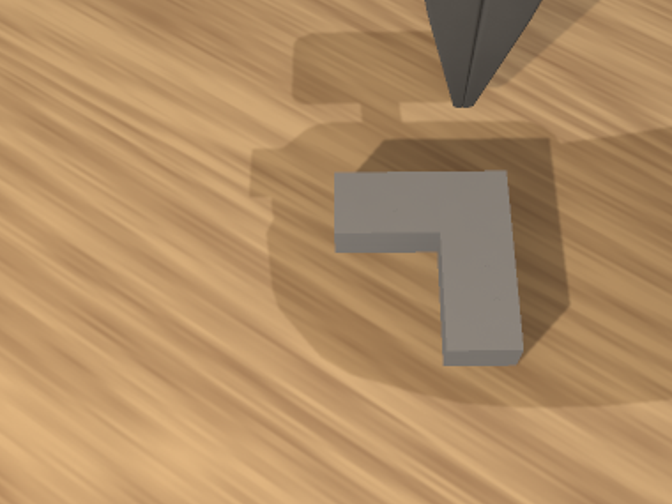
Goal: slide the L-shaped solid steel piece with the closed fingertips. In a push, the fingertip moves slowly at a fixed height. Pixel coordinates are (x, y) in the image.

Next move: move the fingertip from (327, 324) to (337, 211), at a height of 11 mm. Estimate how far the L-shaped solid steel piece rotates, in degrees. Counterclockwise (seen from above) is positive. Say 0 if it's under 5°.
-15
